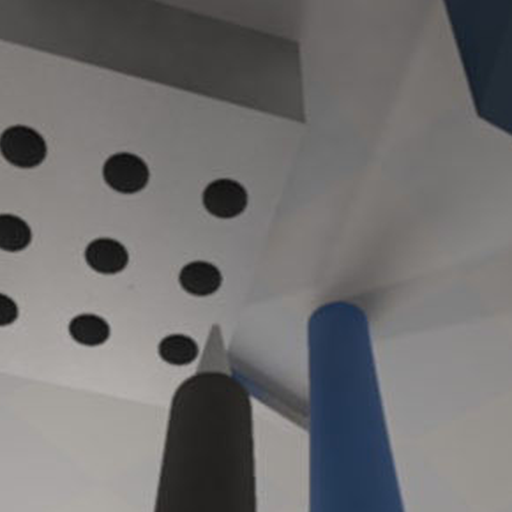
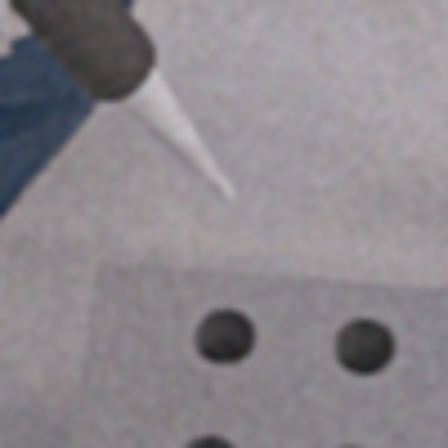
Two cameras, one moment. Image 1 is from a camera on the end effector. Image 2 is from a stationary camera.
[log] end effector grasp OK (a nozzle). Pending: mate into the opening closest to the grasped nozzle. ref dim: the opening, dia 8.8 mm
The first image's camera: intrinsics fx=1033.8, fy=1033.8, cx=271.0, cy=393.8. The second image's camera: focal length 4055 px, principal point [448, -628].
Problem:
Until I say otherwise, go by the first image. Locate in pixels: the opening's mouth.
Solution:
[225, 198]

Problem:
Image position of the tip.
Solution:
[215, 327]

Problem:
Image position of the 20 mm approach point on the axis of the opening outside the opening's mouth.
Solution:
[222, 257]

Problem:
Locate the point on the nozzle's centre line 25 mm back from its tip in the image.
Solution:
[212, 380]

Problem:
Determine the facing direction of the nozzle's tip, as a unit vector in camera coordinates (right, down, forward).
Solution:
[-0.03, -0.35, 0.93]

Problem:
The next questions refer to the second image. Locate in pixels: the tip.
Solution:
[228, 194]

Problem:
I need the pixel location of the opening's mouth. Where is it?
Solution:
[225, 336]

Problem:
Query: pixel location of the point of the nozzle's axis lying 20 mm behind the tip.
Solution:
[168, 123]

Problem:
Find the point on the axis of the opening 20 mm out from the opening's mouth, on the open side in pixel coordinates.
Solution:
[220, 262]

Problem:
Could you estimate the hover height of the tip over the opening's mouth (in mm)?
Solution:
37.9

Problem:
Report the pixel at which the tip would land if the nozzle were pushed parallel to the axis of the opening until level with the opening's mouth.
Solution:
[237, 339]

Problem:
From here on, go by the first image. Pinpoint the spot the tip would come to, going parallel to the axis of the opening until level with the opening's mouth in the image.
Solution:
[221, 206]

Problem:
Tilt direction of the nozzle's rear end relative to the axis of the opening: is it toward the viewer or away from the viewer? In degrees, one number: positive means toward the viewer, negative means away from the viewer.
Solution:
+20

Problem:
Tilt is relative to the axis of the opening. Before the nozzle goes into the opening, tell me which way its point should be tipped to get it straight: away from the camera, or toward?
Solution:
Toward

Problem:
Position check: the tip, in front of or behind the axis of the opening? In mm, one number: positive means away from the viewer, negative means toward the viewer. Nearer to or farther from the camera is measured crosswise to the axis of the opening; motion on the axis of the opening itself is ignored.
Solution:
+1.6

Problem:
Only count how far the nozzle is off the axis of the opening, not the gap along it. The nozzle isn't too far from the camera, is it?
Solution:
Yes, it is.

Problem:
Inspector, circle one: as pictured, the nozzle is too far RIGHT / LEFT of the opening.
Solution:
Left

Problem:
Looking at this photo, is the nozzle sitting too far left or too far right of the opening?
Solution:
It's sitting too far left.
